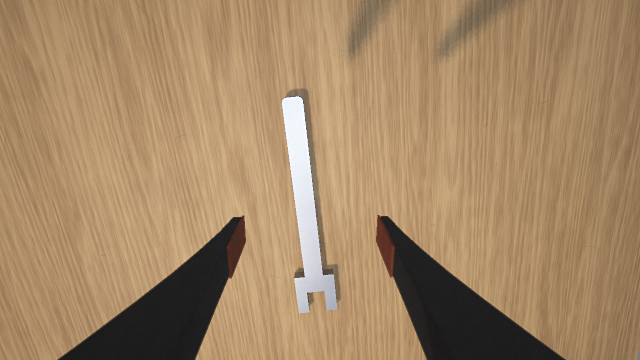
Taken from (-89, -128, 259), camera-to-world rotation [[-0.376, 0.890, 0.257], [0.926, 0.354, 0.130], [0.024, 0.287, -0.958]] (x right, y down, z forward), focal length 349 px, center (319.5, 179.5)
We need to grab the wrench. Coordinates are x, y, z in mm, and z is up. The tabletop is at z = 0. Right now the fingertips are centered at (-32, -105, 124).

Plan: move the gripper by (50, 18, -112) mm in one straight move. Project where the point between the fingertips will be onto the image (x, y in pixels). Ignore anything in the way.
(308, 230)

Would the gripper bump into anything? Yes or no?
No

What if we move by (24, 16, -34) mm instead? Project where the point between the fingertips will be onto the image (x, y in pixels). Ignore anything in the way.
(323, 250)

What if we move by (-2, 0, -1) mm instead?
(313, 223)

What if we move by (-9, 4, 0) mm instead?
(328, 213)

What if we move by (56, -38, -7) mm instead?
(190, 296)

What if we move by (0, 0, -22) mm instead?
(311, 209)

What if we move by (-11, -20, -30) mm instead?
(281, 168)

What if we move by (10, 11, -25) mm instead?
(323, 231)

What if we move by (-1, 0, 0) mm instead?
(312, 226)
